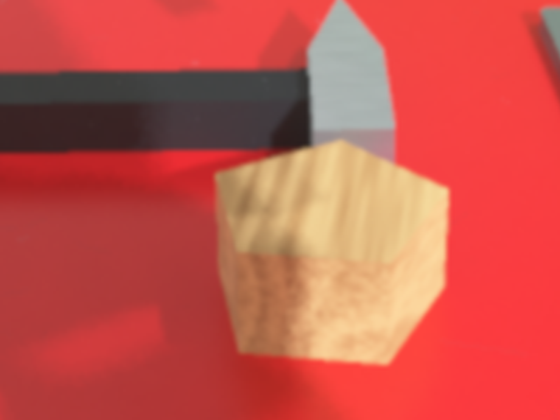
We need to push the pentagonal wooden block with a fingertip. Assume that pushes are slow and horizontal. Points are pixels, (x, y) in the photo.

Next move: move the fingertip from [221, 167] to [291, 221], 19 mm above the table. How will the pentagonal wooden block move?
It slides along with almost no turn.
